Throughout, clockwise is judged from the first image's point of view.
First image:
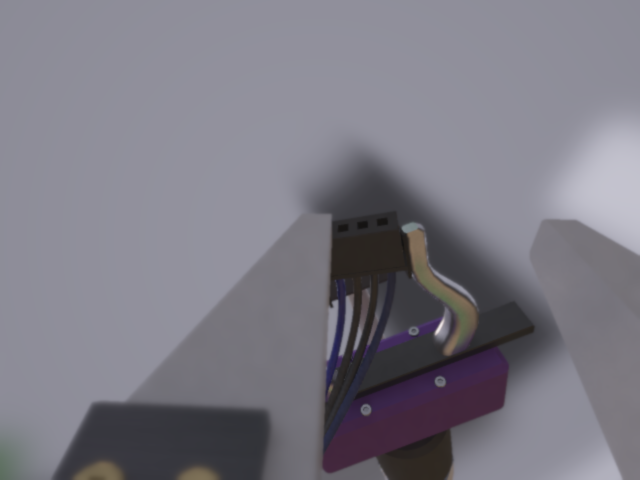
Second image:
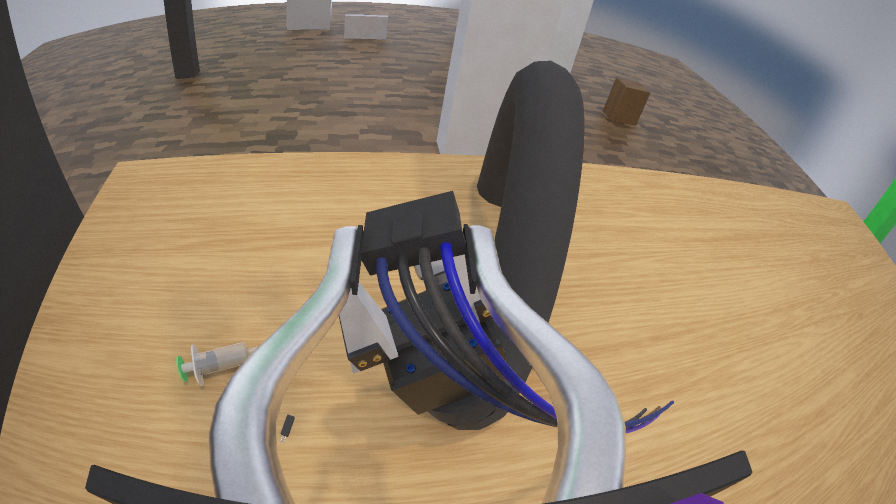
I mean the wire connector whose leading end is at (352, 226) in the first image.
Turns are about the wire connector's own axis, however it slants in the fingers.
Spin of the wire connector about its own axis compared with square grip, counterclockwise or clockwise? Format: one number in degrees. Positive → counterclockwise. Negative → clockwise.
-17.0
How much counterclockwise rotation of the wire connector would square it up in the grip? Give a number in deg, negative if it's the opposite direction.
17.0
